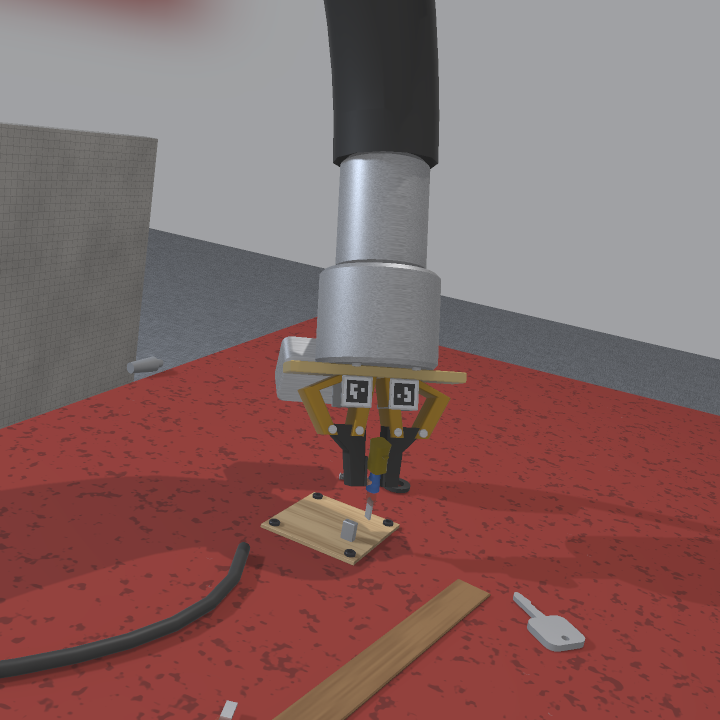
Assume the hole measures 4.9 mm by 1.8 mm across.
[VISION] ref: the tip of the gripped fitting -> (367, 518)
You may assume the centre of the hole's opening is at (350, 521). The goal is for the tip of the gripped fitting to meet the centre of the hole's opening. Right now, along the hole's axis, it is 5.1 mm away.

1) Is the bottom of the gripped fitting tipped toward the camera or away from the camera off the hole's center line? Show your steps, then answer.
If it were straight, the gripped fitting would be seen about 64° from end-on
It's seen about 54° from end-on
Its rear end leans 64 - 54 = 10° toward the camera, so its bottom points away from the camera
Answer: away
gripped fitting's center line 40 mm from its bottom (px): (378, 457)
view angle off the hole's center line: 64°
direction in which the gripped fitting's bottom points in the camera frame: [-0.14, 0.90, 0.42]
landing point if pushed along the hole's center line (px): (365, 526)
